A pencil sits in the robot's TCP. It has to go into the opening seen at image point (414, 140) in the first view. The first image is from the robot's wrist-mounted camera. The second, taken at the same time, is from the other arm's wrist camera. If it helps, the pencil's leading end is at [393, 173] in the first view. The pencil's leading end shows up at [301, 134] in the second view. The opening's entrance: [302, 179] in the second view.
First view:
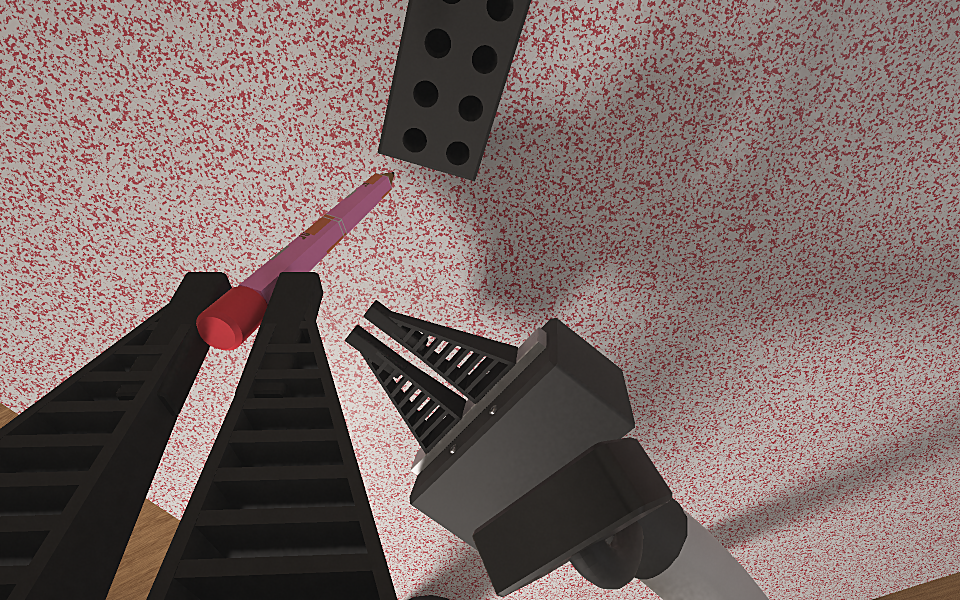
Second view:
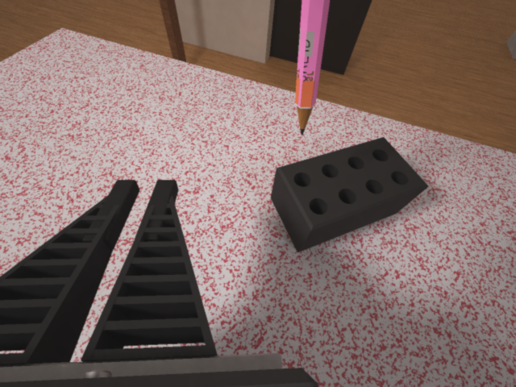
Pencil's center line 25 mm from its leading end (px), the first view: [374, 190]
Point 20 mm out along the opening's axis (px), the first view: [412, 150]
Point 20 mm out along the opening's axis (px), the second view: [309, 160]
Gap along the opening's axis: 38.8 mm
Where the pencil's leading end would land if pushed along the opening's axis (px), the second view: [289, 176]
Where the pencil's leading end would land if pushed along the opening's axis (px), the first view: [400, 150]
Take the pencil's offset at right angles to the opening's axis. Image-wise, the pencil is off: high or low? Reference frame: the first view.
Low
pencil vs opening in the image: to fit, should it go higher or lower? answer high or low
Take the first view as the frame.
high
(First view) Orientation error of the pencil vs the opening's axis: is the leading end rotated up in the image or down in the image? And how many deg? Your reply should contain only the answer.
1° down
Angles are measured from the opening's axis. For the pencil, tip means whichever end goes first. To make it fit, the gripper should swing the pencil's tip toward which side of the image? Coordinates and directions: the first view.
Left
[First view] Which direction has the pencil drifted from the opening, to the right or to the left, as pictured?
It has drifted to the left.
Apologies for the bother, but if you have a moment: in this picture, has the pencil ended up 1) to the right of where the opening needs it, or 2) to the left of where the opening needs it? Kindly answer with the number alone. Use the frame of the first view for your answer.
2
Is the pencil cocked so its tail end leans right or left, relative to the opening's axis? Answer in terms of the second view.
Left
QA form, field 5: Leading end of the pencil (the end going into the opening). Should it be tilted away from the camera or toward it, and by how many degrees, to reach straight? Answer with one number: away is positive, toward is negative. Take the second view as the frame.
7°
